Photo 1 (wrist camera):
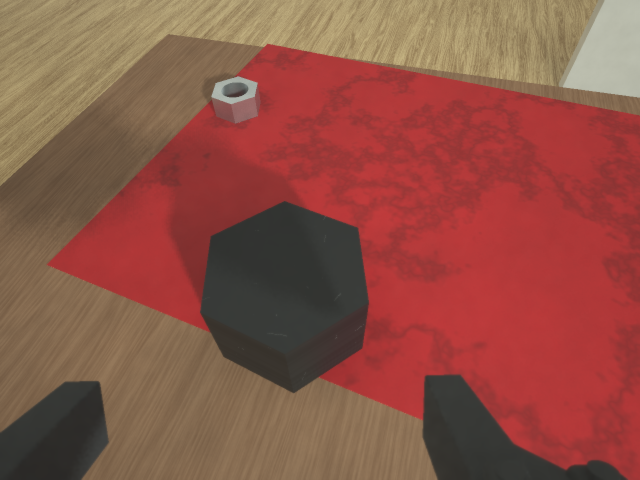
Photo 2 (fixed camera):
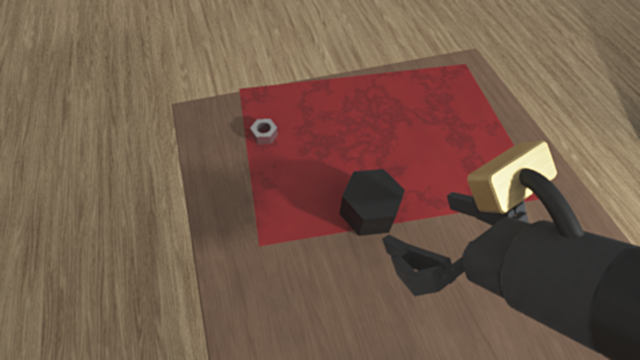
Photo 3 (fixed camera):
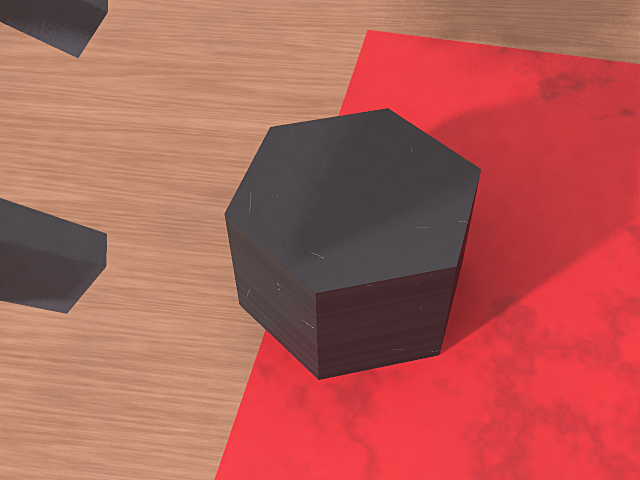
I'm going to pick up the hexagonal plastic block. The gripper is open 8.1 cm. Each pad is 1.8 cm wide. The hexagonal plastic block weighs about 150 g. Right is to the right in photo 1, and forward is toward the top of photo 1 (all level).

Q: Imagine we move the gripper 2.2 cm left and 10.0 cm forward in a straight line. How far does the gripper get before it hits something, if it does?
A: All the way
